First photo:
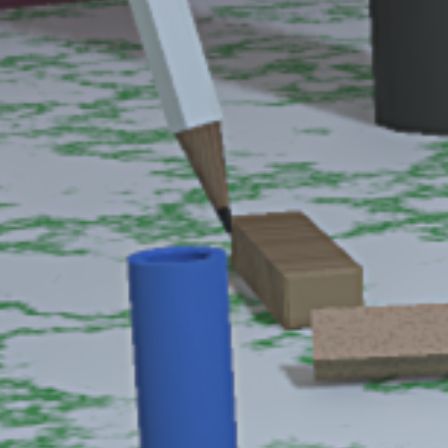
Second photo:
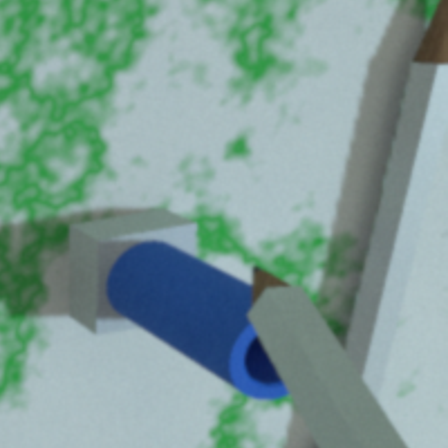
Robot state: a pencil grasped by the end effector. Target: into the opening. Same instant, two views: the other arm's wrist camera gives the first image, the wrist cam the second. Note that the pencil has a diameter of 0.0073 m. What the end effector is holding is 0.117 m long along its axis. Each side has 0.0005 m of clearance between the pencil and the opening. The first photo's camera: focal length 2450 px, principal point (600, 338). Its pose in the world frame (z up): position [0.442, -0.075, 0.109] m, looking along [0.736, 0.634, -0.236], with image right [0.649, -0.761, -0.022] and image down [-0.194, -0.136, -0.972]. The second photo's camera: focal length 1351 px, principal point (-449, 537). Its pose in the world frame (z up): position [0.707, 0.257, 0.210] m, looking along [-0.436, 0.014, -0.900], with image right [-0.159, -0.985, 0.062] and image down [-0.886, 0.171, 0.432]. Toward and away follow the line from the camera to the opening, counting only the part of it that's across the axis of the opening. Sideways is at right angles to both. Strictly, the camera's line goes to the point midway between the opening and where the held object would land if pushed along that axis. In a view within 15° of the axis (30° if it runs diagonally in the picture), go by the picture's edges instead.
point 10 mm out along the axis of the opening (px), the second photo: (321, 380)
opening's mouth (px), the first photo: (176, 255)
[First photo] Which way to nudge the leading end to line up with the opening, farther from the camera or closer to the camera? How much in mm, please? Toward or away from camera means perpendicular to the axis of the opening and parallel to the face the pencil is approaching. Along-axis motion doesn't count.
10.8 mm closer
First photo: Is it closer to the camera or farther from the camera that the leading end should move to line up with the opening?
closer
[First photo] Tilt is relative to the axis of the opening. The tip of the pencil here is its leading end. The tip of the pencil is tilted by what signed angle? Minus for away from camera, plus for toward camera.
+10.9°
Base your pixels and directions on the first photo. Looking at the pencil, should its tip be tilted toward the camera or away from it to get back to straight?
away
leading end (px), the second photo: (255, 268)
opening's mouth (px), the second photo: (277, 354)
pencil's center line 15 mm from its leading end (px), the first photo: (195, 122)
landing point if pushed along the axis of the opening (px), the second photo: (254, 267)
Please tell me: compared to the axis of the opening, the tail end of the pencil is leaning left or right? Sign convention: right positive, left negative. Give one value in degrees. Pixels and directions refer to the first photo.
-13.7
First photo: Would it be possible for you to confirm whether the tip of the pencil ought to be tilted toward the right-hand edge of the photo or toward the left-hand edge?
It ought to be tilted toward the left-hand edge.
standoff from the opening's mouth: 0.3 mm
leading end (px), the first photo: (230, 234)
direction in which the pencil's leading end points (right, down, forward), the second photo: [0.22, -0.52, 0.83]
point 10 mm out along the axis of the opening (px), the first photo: (171, 176)
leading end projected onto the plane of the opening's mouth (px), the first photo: (230, 236)
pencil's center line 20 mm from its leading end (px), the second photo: (292, 330)
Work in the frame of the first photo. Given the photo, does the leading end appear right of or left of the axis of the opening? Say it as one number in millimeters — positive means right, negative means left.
7.0
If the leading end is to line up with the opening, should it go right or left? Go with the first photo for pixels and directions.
left
